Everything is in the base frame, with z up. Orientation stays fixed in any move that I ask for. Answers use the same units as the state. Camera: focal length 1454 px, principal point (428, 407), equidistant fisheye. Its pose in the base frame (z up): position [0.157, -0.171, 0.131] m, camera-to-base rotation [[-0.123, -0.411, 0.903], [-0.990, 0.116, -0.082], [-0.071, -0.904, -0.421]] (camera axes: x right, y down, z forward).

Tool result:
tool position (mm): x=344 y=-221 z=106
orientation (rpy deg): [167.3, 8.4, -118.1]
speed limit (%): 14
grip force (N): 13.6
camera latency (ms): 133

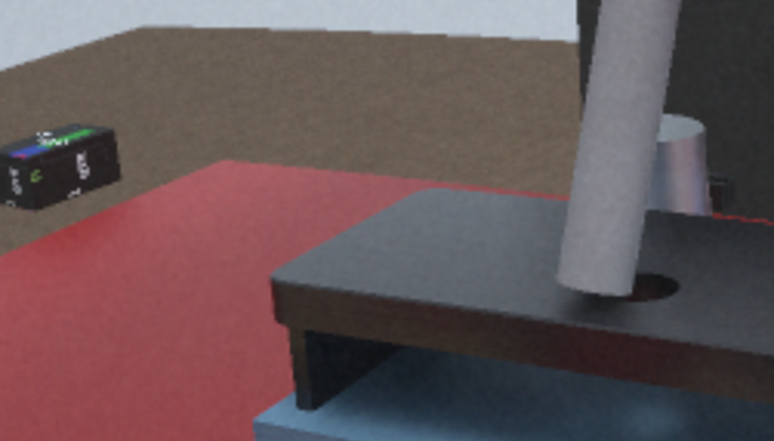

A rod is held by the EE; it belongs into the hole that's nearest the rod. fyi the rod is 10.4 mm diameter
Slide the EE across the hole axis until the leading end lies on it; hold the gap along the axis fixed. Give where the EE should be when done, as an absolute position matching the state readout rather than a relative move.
x=347 y=-228 z=106
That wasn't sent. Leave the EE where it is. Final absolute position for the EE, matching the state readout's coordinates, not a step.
x=344 y=-221 z=106
